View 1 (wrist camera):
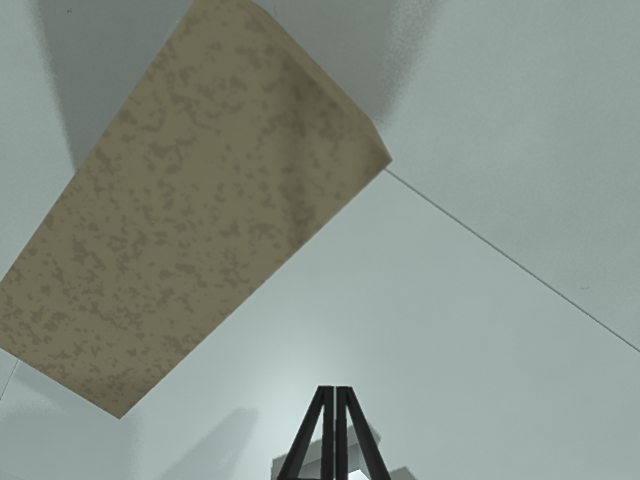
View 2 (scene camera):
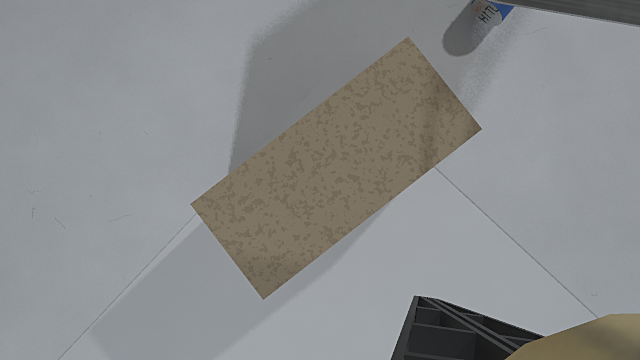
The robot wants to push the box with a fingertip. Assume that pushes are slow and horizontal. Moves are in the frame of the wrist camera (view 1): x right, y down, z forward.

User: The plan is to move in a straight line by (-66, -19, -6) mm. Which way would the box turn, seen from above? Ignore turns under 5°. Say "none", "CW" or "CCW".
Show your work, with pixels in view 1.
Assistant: The push goes from (335, 392) to (71, 326).
In view 1, it goes mostly left.
The center of mass is at (193, 211). Projected to the push's height, it's at (165, 243).
The push's line passes below the center of mass.
Pushing left, below the center of mass, turns it clockwise.
Answer: CW

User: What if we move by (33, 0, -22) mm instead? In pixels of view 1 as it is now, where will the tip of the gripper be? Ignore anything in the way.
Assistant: (499, 432)

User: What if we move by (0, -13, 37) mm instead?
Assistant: (331, 316)
